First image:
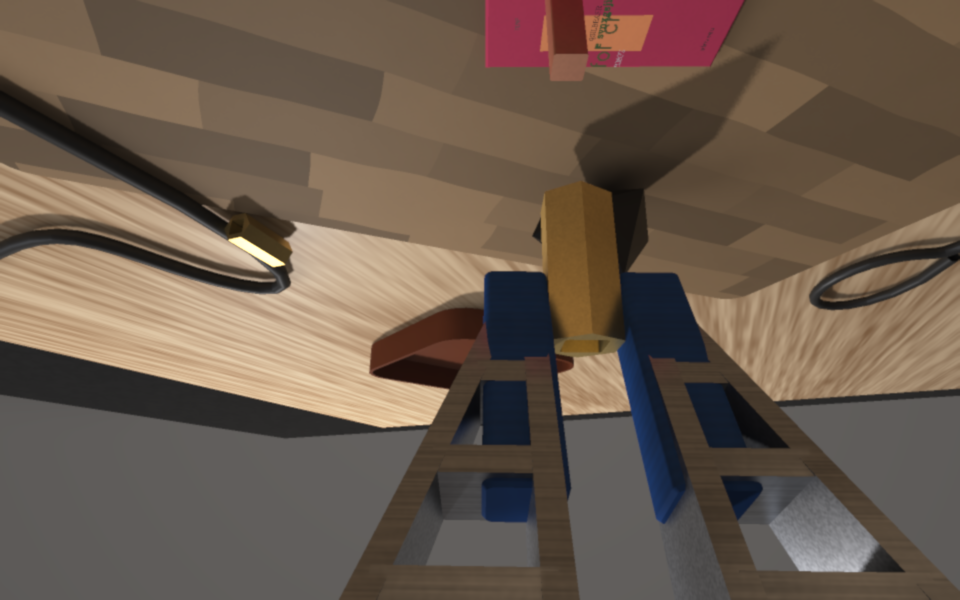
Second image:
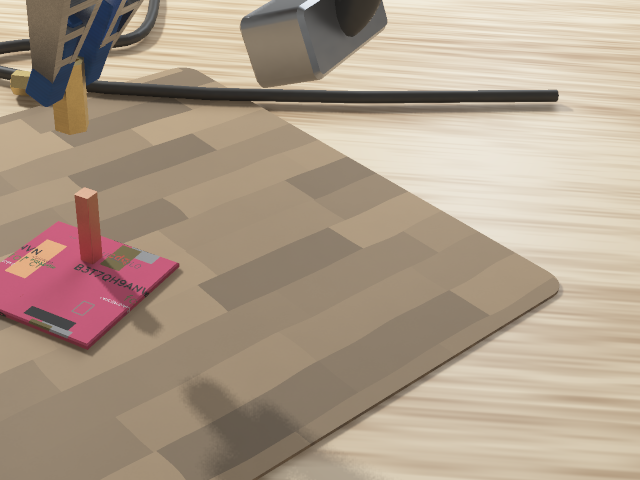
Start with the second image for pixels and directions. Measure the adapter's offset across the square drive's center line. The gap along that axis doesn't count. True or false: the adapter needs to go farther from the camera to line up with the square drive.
False

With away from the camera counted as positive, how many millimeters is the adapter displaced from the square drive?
2.4 mm

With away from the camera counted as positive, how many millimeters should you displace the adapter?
-2.4 mm

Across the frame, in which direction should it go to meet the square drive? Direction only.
right

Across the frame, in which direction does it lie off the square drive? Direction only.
left
